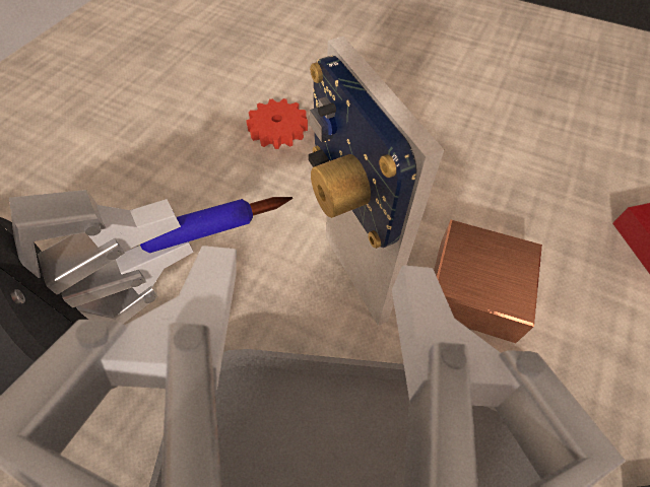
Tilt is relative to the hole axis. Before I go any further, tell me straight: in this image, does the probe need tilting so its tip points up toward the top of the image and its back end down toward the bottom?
Yes

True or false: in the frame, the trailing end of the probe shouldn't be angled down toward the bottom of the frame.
False

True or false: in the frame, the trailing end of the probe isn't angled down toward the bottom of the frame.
True

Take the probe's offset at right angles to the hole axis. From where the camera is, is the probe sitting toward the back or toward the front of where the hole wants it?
back

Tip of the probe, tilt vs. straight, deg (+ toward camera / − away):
-2.5°
